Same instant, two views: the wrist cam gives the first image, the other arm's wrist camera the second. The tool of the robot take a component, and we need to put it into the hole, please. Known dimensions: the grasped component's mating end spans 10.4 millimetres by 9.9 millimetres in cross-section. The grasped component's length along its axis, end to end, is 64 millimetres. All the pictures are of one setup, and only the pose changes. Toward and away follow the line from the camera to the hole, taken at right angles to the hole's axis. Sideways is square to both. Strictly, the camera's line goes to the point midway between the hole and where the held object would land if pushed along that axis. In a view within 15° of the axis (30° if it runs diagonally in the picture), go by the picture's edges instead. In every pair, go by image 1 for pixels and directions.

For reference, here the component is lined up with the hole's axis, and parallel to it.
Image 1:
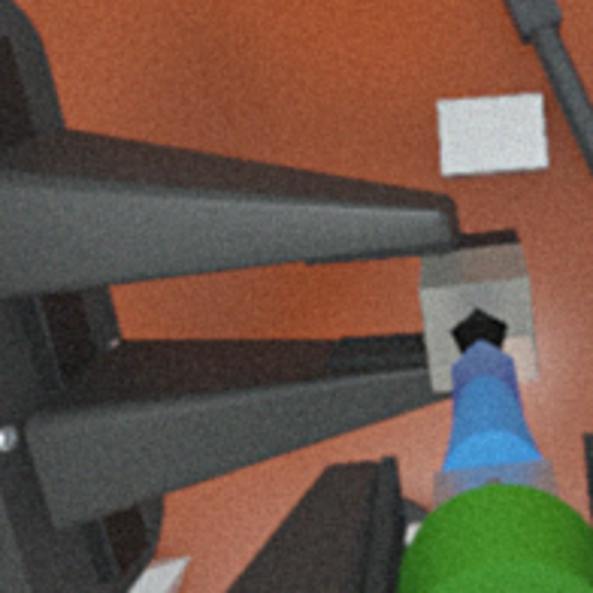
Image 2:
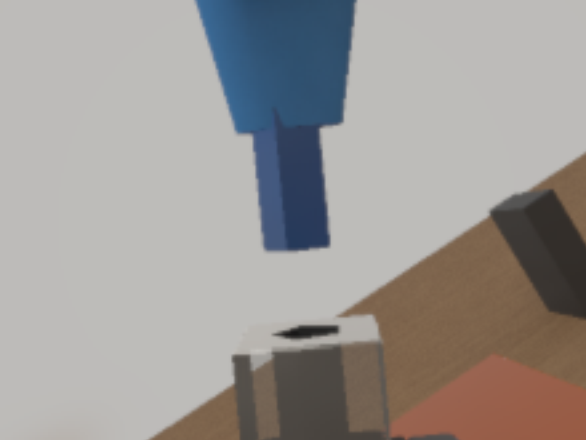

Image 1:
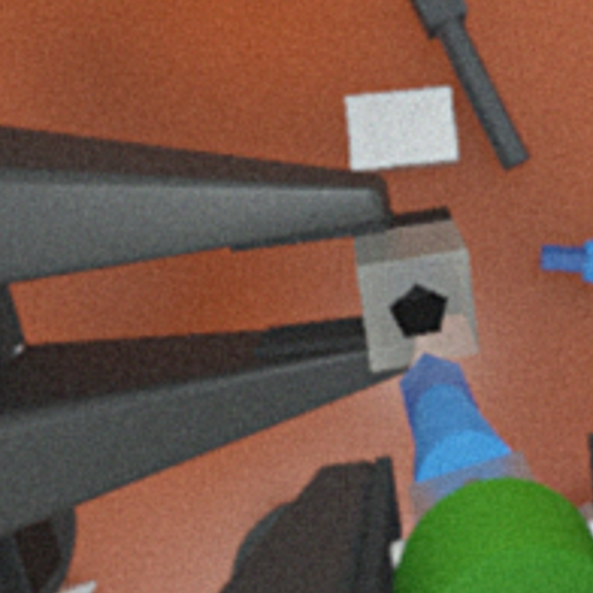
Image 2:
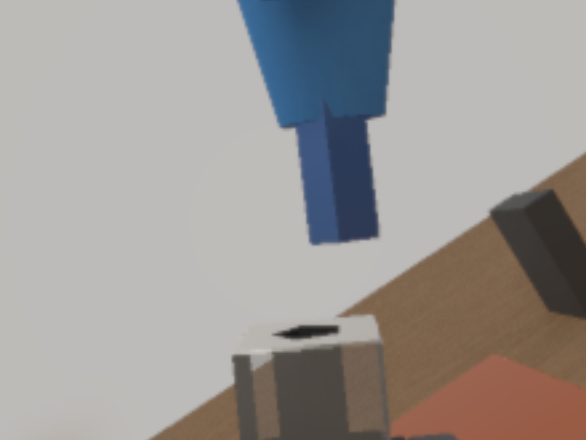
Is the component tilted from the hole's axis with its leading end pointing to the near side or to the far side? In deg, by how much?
Far side, 1°
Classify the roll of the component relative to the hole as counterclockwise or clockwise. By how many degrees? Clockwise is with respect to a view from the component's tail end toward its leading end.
Counterclockwise, 6°

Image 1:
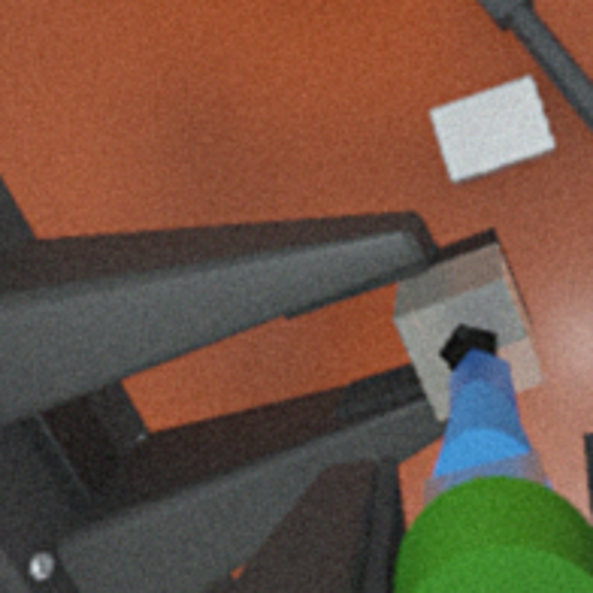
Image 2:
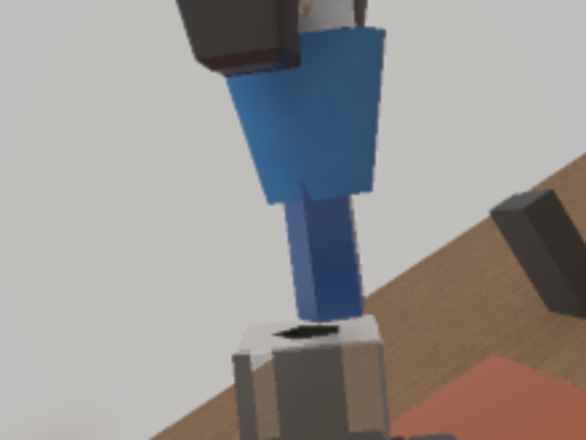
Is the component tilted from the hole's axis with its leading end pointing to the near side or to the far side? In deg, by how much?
Far side, 2°
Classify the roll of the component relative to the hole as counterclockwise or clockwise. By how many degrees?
Clockwise, 6°

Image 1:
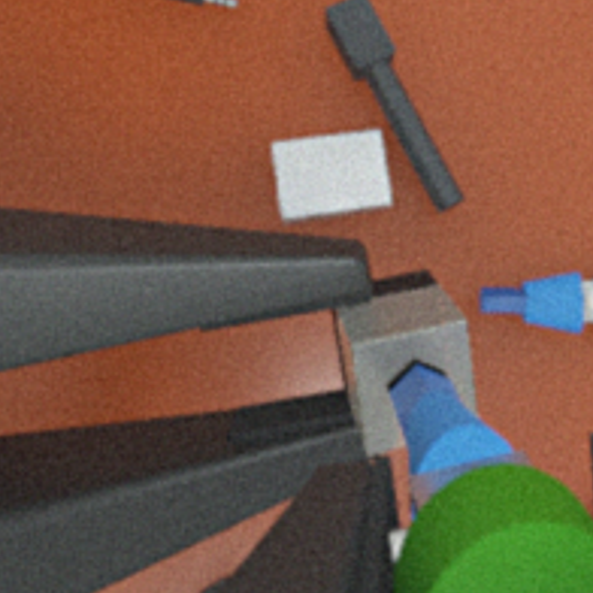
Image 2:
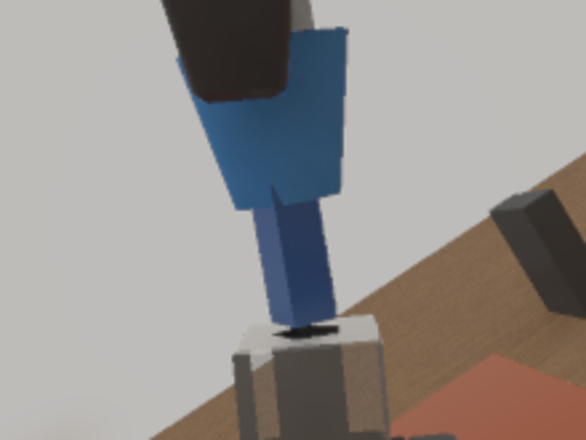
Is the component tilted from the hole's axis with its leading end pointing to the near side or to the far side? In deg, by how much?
Far side, 5°
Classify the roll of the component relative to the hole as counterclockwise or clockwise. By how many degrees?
0°

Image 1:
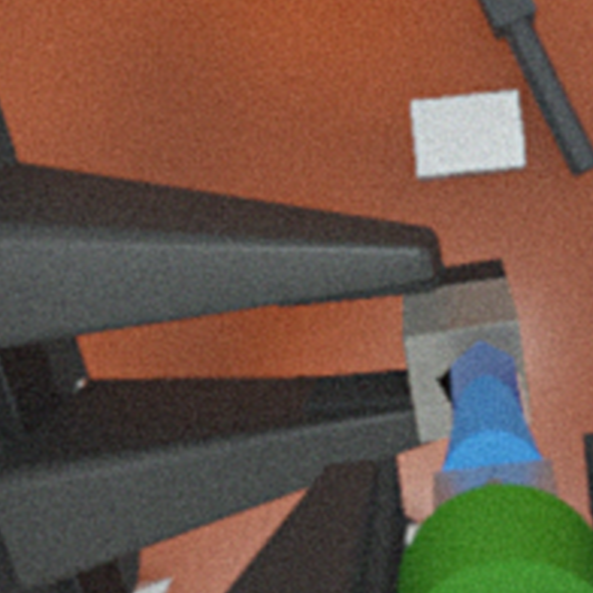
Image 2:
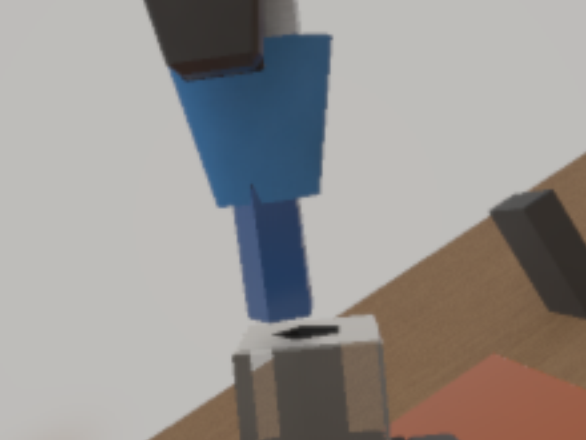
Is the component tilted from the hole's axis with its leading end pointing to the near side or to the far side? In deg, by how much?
Far side, 2°
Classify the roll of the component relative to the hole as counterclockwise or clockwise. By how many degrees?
Clockwise, 1°

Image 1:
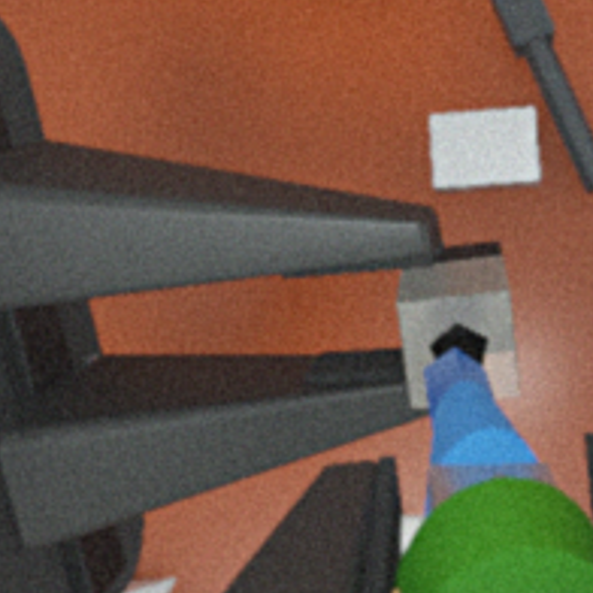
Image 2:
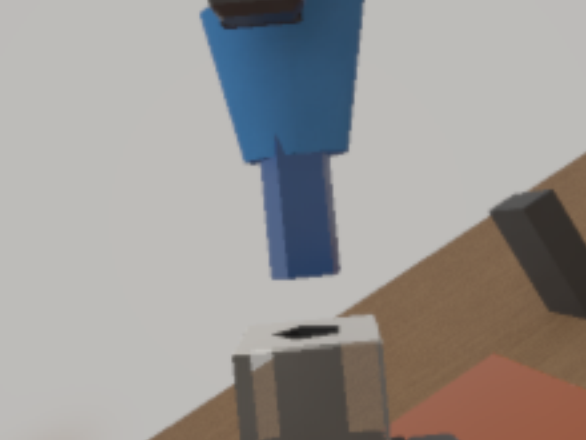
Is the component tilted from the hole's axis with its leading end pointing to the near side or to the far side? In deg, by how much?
Far side, 1°
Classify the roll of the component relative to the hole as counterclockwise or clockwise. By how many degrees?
Clockwise, 9°
